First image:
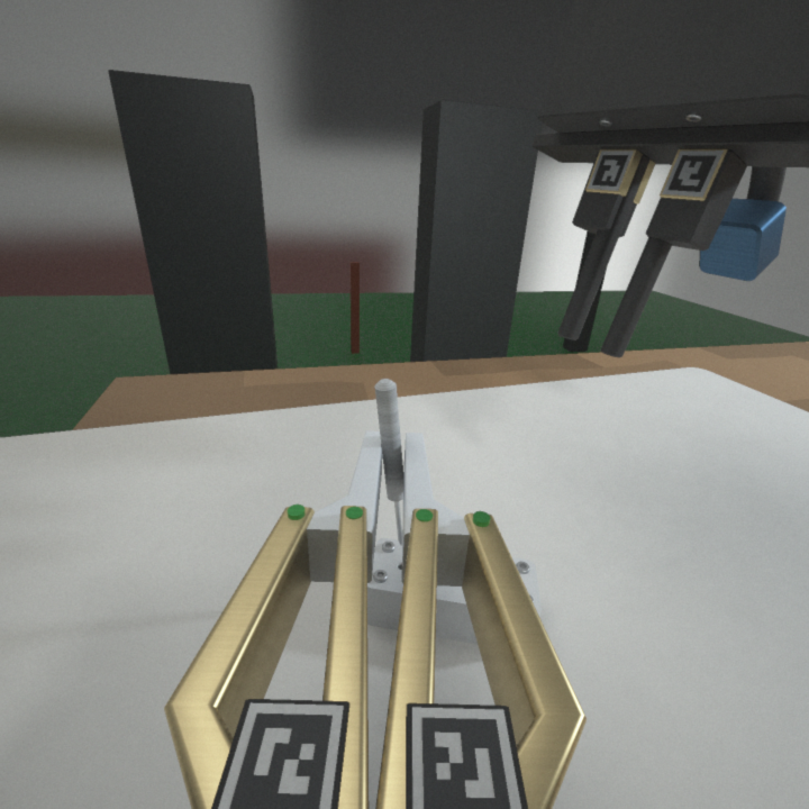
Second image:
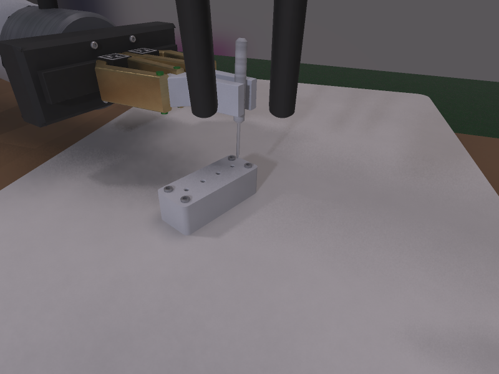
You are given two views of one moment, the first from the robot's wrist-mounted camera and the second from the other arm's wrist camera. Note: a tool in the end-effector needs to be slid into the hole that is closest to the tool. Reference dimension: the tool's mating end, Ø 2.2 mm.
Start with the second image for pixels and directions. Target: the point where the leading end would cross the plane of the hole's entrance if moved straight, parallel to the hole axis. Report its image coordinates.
[237, 167]
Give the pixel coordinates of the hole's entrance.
[232, 165]
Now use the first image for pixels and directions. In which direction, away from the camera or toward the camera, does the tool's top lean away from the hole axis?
toward
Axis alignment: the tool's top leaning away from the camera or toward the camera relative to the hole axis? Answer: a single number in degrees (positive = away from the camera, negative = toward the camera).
-3
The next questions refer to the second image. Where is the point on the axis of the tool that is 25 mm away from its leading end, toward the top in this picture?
[238, 122]
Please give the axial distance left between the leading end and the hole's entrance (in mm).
7
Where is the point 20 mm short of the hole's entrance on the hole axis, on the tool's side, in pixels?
[232, 139]
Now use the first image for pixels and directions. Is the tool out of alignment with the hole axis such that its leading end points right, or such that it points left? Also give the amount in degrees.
6 degrees right
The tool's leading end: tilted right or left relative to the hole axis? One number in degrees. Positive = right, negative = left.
+6
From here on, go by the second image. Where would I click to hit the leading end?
[237, 158]
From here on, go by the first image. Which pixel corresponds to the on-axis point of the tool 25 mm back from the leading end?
[396, 498]
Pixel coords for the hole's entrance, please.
[400, 566]
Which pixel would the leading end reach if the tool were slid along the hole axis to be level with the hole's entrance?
[400, 558]
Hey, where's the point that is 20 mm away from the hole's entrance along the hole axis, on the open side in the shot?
[403, 527]
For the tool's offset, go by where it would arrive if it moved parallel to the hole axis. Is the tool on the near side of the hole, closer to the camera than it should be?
No
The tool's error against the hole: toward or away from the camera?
Away
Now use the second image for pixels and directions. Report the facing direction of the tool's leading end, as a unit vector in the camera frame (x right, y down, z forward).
[-0.05, 0.90, 0.44]
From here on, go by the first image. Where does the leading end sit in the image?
[401, 545]
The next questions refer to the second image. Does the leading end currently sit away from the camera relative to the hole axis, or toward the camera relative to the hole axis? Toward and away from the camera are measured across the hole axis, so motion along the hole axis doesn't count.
toward
